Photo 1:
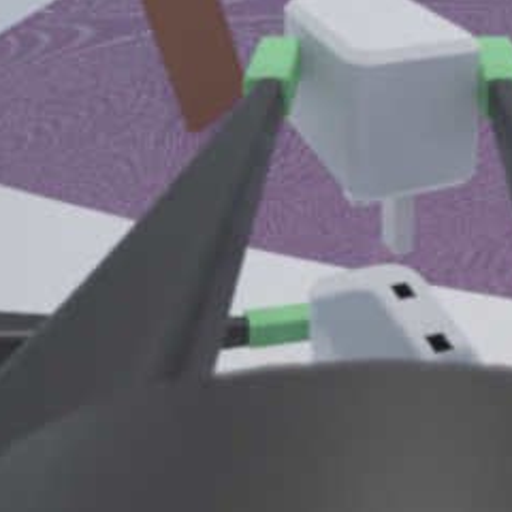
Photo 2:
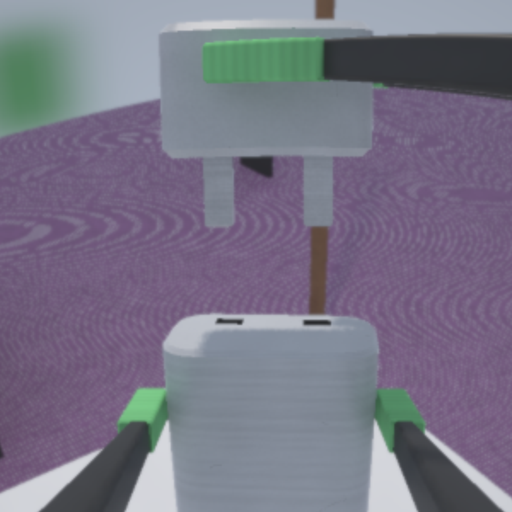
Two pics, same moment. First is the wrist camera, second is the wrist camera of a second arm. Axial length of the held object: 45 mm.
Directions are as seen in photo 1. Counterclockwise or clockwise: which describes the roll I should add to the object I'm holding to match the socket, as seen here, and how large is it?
Clockwise, 3°.
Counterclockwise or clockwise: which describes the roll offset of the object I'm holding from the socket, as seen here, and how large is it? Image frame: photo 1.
Counterclockwise, 3°.
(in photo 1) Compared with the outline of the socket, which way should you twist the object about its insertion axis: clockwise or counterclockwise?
Twist it clockwise.
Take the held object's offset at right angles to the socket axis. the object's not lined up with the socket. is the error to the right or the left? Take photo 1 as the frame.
to the left
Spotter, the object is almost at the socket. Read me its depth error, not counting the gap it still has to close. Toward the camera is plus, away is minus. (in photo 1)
+4 mm
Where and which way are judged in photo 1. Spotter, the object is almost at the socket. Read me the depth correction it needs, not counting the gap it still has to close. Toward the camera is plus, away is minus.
-4 mm
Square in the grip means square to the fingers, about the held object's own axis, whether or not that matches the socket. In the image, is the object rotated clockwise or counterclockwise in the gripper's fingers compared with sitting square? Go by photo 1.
counterclockwise
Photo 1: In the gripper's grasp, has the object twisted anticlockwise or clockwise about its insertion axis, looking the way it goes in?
Anticlockwise
